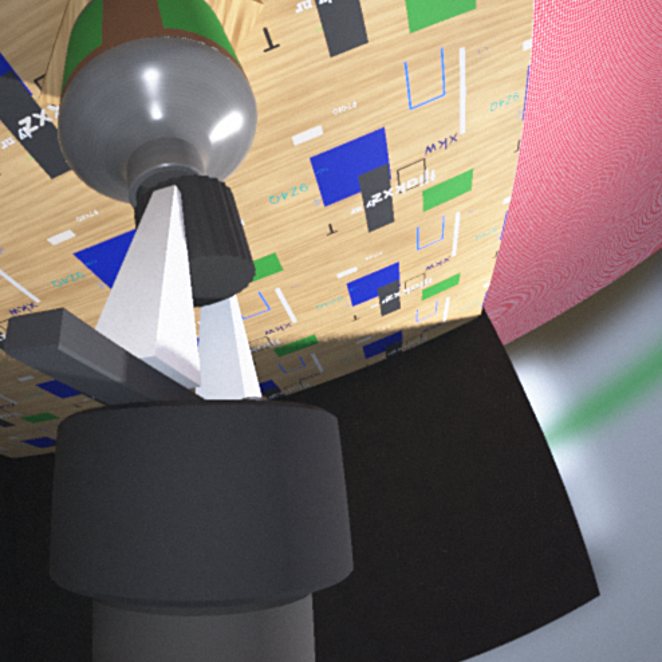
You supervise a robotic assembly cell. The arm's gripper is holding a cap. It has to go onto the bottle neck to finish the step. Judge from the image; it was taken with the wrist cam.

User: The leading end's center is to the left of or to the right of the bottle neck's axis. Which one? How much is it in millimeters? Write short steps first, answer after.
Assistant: Leading end at (184,207), bottle neck at (169,194)
Gap along the axis ≈ 5.0 mm
Pushed straight on, it lands at (181,195)
Its miss has a component of 12.1 px to the right
Scale that way ≈ 3.34 px/mm
Offset = 12.1 / 3.34 = 3.6 mm
Answer: right, 3.6 mm
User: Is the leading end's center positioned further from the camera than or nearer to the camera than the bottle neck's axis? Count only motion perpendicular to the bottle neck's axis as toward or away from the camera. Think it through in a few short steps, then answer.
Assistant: Leading end at (184,207), bottle neck at (169,194)
Gap along the axis ≈ 5.0 mm
Pushed straight on, it lands at (181,195)
Its miss has a component of 3.0 px further from the camera
Scale that way ≈ 2.33 px/mm
Offset = 3.0 / 2.33 = 1.3 mm
Answer: further
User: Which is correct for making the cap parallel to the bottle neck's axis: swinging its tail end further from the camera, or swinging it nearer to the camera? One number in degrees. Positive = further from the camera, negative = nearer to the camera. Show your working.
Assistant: If it were straight, the cap would be seen about 47° from end-on
It's seen about 54° from end-on
Its tail end leans 54 - 47 = 7° further from the camera, so its leading end points nearer to the camera
Answer: -7
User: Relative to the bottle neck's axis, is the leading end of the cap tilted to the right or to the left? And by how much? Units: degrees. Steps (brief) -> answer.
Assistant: Leading end at (184,207)
20 mm back along its center line: (197,266)
If it were straight, that would be at (194,262)
The difference has a component of 1.8 px to the right
At about 3.74 px/mm, that's 1.8 / 3.74 = 0.5 mm
Its tail end leans asin(0.5 / 20) = 1° that way, so its leading end points to the left
Answer: left, 1 deg
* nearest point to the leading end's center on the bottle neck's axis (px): (171,207)
